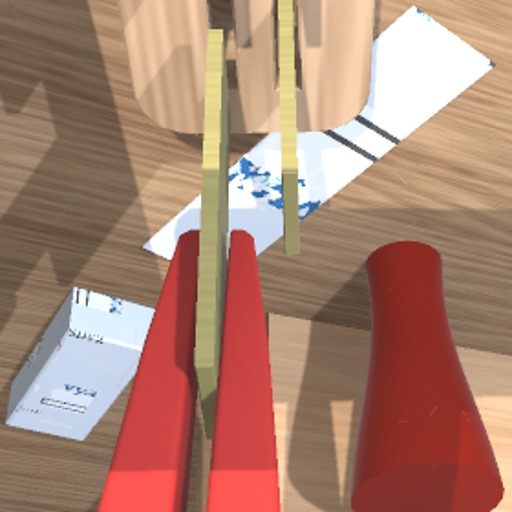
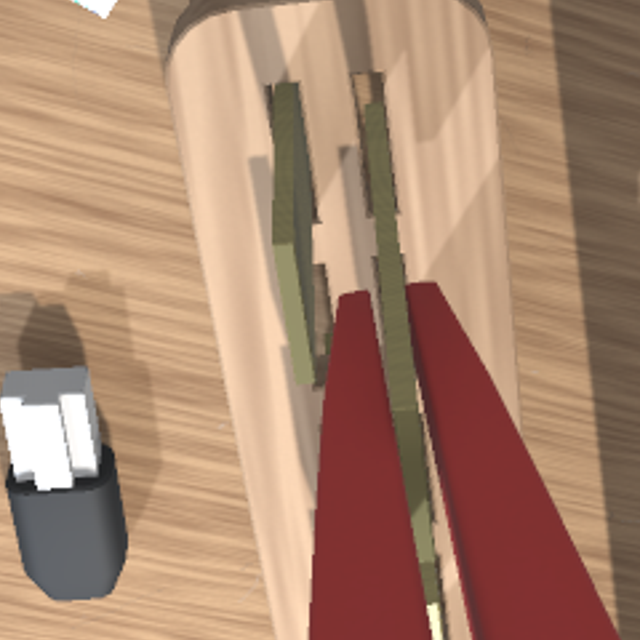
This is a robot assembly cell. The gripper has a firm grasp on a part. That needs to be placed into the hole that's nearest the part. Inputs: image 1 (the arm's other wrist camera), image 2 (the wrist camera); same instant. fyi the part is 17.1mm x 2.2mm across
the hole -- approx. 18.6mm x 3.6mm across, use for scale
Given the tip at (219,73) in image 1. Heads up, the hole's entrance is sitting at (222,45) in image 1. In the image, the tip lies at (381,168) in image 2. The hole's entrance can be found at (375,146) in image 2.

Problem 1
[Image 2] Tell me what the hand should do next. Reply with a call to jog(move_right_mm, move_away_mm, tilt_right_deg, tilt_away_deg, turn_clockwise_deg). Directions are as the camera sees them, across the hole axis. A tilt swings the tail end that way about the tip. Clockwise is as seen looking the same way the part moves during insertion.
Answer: jog(-0.4, 0.1, 0, 0, 0)
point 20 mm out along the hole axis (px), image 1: (220,138)
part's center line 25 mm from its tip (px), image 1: (216,197)
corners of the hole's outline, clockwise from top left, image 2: (351,76), (382,73), (398,211), (369,215)
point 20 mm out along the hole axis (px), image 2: (384,230)
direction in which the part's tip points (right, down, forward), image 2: [-0.07, -0.53, 0.84]
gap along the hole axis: 6 mm
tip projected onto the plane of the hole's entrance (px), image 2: (378,144)
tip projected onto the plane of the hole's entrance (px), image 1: (220,46)
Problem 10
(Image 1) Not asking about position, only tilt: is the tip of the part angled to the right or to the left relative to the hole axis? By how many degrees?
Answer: 0 degrees
